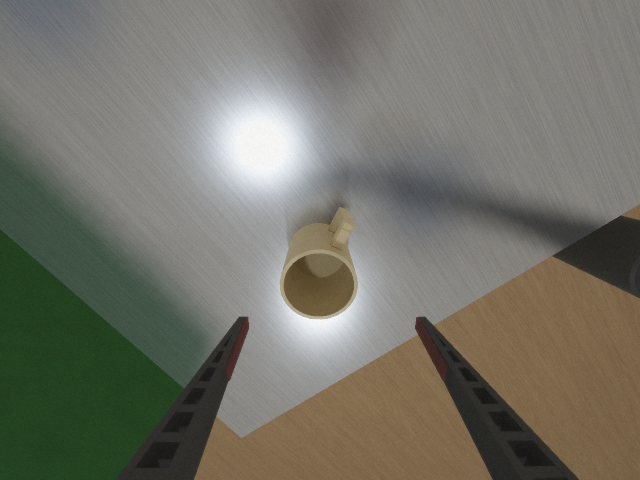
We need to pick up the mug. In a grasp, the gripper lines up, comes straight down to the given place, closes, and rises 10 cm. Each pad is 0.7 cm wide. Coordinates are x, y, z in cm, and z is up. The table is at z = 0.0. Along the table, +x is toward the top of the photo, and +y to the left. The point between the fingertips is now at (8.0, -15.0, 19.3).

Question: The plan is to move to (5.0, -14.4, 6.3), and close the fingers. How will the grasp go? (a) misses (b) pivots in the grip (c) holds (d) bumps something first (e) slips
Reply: c
